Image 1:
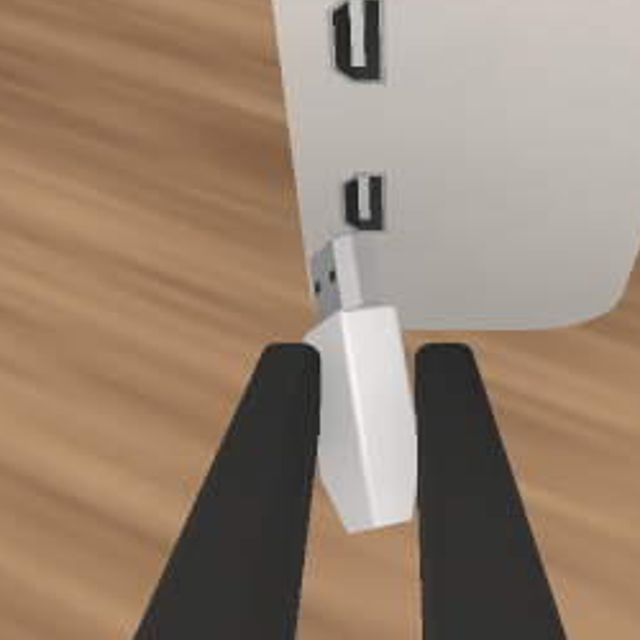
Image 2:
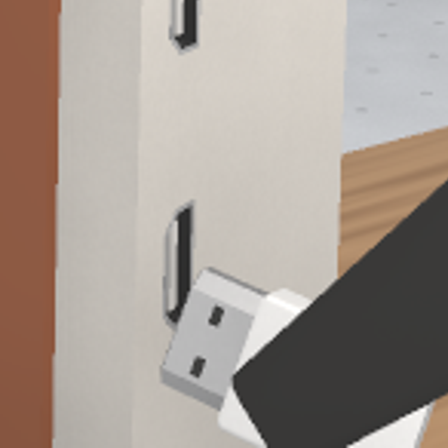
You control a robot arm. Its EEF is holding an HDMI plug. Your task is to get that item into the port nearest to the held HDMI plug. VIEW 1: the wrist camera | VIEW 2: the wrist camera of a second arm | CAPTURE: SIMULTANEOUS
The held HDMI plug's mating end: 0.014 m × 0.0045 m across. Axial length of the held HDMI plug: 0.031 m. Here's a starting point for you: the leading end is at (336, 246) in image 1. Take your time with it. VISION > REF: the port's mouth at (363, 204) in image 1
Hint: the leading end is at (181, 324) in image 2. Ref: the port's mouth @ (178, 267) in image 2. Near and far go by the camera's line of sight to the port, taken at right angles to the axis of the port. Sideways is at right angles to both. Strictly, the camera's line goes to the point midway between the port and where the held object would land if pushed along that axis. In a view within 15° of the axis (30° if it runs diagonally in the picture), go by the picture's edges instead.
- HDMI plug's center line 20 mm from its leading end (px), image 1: (362, 416)
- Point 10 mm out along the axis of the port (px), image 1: (361, 279)
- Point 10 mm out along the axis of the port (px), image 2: (245, 288)
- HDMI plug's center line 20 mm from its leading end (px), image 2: (331, 394)
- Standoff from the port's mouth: 3 mm
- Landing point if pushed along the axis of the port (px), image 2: (159, 317)
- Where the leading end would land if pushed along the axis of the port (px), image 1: (337, 222)
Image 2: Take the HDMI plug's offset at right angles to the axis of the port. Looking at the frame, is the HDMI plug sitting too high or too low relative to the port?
Too low
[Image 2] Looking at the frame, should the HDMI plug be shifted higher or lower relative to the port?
Higher
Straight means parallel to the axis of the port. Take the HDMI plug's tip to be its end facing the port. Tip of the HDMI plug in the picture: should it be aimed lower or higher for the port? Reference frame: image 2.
lower
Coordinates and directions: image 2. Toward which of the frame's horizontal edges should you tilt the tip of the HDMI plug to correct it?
Toward the bottom edge
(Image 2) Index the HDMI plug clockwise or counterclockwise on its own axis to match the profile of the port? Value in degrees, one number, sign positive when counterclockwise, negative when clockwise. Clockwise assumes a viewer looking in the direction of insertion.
20
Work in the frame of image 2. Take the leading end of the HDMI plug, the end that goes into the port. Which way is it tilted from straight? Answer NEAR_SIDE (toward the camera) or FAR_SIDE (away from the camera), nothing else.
NEAR_SIDE
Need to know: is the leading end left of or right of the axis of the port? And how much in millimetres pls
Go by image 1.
3 mm left
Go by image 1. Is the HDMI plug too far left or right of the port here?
left
